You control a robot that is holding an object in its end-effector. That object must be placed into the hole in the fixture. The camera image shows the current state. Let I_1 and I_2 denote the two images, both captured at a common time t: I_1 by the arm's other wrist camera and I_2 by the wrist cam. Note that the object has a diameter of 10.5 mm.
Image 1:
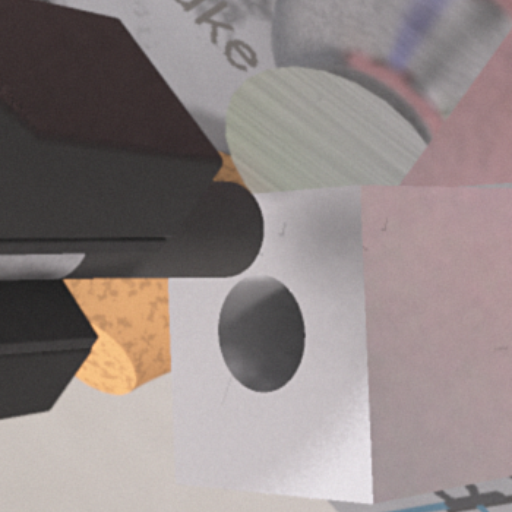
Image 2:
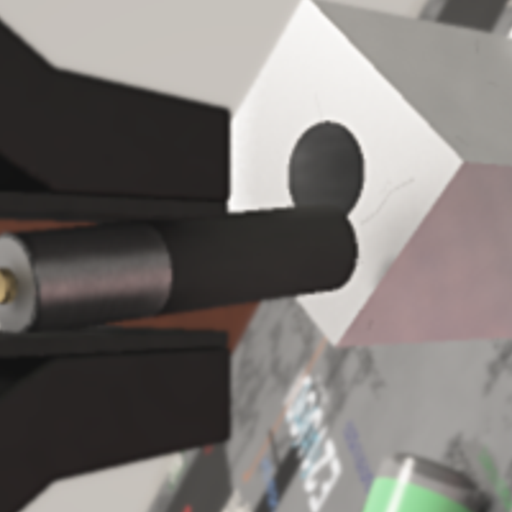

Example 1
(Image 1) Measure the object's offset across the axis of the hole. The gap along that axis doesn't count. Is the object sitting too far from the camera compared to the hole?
No

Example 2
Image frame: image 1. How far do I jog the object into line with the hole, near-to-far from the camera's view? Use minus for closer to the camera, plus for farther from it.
+2.3 mm

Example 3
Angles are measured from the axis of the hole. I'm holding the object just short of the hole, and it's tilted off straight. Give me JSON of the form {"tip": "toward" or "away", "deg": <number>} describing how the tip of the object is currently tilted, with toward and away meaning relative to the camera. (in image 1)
{"tip": "away", "deg": 6.7}

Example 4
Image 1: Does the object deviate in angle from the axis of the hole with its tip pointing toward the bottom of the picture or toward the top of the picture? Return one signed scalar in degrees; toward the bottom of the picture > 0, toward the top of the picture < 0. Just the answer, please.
1.0

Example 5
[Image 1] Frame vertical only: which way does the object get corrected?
Toward the bottom

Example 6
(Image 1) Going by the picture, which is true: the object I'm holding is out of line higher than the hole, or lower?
higher
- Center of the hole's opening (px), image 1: (260, 333)
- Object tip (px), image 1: (227, 229)
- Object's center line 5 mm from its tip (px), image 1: (199, 228)
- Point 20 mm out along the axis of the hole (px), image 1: (130, 343)
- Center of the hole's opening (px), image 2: (325, 173)
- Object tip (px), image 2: (329, 247)
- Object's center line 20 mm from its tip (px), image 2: (198, 262)
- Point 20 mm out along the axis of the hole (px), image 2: (208, 165)
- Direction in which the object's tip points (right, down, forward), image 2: [0.76, -0.10, 0.64]
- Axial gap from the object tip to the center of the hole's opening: 7.1 mm
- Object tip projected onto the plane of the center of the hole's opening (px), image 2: (368, 247)
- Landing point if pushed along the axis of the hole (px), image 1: (271, 229)
